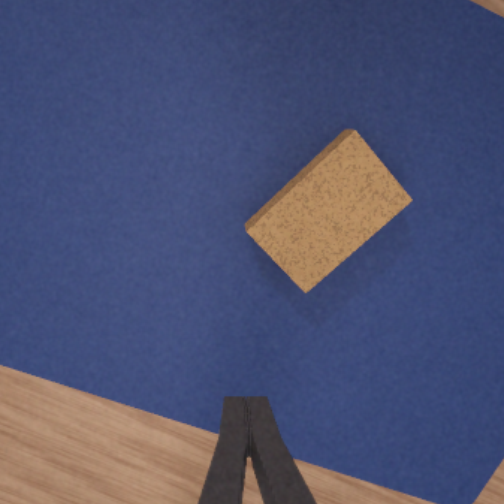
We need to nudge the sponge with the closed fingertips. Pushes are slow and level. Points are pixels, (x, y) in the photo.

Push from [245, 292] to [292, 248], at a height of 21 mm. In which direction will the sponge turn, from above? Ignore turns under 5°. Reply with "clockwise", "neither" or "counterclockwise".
neither
